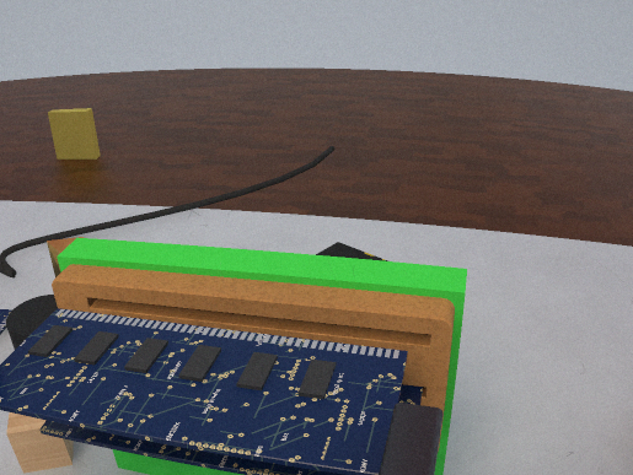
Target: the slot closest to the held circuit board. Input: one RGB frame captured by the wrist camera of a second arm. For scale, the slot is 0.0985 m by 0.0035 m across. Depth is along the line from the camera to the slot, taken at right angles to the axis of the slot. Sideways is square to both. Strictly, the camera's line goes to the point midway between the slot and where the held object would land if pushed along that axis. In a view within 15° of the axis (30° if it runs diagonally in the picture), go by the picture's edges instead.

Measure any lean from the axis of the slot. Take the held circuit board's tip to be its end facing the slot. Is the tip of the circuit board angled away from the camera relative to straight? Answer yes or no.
yes
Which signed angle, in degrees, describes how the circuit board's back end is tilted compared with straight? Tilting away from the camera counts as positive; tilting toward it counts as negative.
-4°
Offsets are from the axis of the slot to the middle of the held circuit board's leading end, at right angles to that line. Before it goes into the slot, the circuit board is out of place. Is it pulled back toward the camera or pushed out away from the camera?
Pulled back
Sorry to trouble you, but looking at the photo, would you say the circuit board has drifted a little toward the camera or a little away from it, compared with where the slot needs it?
toward
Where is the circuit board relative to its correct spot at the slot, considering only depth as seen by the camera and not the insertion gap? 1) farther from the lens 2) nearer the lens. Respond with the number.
2
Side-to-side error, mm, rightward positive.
-4.8 mm
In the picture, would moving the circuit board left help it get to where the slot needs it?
No
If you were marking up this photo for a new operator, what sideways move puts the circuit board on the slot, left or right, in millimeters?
Right, 4.8 mm
